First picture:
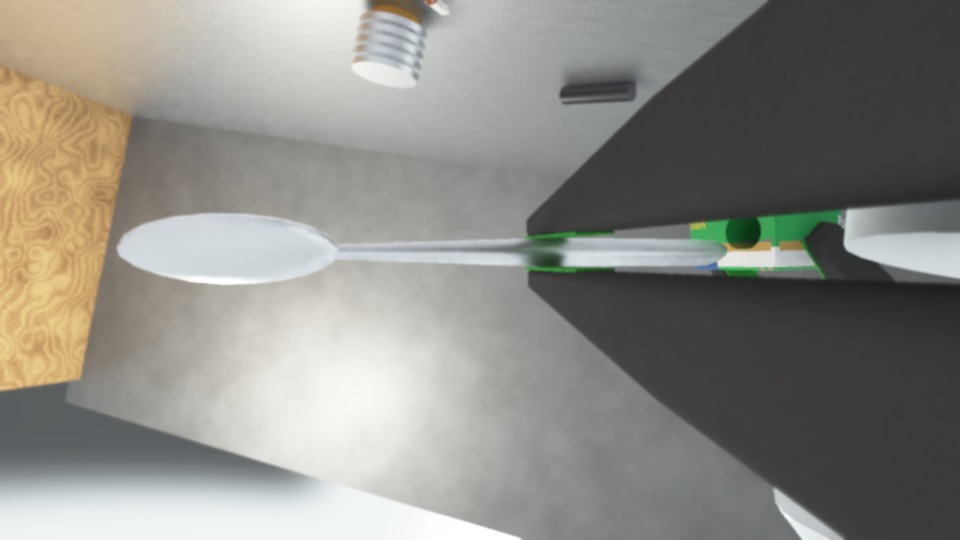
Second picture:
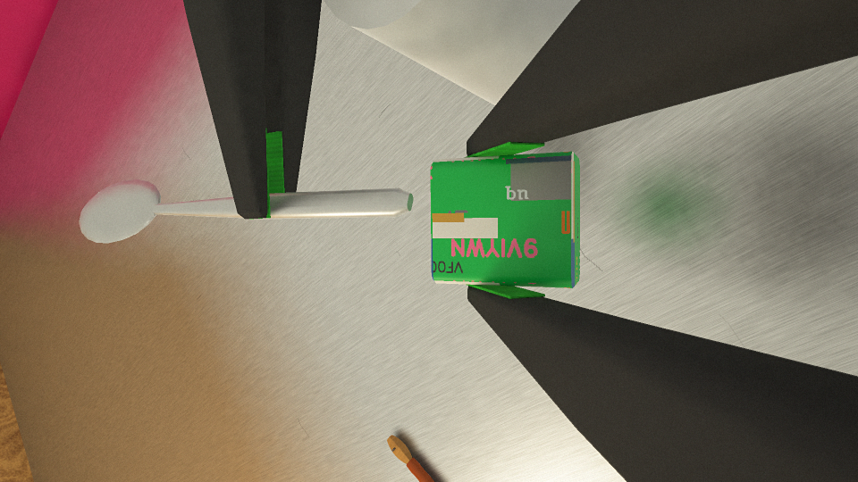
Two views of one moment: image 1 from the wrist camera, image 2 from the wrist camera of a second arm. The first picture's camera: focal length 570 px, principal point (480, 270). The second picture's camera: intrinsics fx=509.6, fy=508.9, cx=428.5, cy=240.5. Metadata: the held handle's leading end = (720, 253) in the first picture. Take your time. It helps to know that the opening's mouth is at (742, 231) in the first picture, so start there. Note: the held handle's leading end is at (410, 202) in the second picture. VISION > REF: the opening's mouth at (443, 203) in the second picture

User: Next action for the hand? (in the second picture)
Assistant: Turn the held handle 28° clockwise, as seen from its tail end. Shift the held handle 6 mm to the far side. Then slide it straight in.
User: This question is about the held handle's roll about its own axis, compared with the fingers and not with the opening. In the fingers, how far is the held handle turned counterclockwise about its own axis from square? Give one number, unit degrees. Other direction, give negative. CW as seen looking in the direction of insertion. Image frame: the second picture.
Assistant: 28
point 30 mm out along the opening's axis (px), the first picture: (651, 233)
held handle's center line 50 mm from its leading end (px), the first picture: (555, 252)
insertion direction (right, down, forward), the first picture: [0.95, -0.03, 0.31]
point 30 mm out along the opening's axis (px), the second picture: (353, 205)
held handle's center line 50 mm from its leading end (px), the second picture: (271, 206)
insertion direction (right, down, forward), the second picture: [0.93, 0.00, -0.37]
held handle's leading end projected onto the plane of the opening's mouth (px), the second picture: (436, 201)
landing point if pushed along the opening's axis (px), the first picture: (743, 252)
